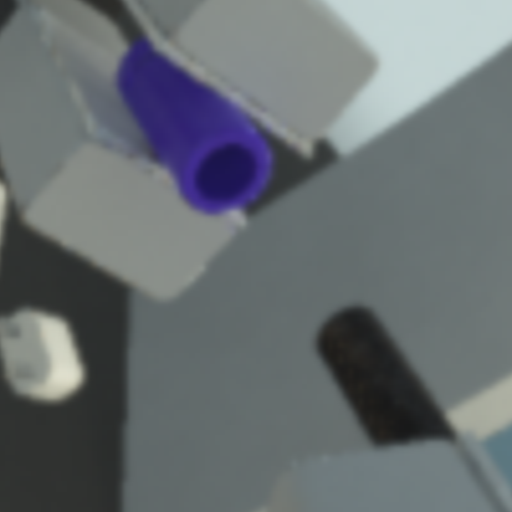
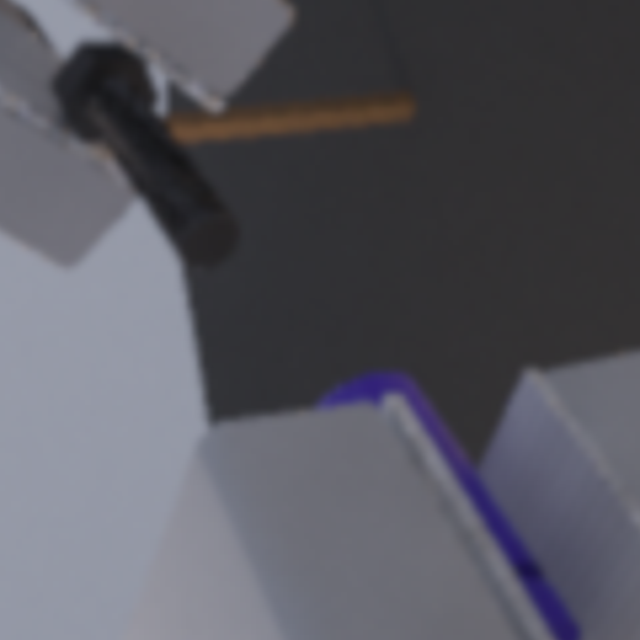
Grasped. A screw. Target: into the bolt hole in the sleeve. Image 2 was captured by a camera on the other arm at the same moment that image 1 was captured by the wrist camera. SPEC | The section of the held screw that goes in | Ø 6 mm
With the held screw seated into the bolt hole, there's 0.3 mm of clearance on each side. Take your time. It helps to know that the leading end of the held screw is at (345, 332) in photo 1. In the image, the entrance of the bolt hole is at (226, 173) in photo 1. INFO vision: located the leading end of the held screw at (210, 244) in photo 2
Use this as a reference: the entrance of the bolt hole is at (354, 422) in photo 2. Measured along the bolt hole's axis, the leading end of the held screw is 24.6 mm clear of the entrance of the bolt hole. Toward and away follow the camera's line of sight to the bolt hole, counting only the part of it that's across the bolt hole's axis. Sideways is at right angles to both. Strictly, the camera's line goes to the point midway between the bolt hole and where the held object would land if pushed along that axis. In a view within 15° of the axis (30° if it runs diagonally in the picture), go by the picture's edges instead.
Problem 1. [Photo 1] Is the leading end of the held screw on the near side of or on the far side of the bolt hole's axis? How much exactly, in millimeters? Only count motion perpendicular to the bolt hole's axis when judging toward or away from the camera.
2.0 mm to the far side
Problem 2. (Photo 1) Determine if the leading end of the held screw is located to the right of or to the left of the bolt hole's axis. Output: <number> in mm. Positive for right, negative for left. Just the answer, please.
1.0
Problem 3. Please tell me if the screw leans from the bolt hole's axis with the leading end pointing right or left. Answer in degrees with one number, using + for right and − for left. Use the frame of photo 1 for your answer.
0
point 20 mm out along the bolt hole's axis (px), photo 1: (305, 292)
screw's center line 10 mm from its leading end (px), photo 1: (396, 410)
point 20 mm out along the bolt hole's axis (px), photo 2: (241, 254)
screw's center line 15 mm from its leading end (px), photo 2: (146, 150)
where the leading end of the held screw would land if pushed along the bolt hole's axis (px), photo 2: (340, 446)
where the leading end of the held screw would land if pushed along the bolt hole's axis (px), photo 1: (243, 181)
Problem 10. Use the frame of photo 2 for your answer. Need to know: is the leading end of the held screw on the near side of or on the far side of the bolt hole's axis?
far side
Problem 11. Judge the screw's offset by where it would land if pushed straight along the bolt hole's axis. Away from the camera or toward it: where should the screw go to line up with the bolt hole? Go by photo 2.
Toward it
